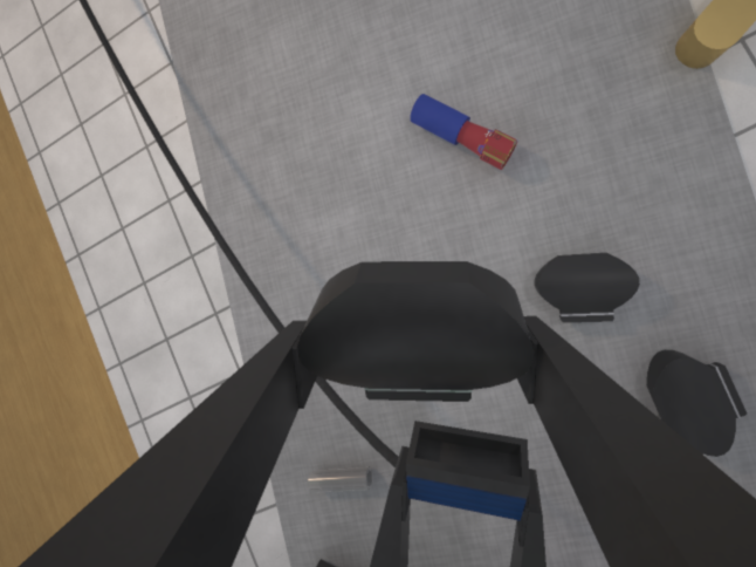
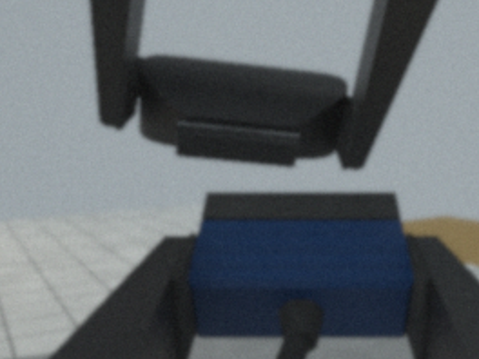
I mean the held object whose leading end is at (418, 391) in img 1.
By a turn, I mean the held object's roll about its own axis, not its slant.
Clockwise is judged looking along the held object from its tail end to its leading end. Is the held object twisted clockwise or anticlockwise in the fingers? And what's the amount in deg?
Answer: 4.0 deg clockwise
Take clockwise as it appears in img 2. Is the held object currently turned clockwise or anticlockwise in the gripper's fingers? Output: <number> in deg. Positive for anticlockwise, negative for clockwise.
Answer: 4.0
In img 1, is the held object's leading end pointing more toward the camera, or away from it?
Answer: away
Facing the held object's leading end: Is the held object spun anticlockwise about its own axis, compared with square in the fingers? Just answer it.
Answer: yes
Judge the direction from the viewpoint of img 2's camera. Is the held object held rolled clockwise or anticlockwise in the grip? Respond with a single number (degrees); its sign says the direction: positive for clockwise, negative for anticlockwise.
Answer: -4.0
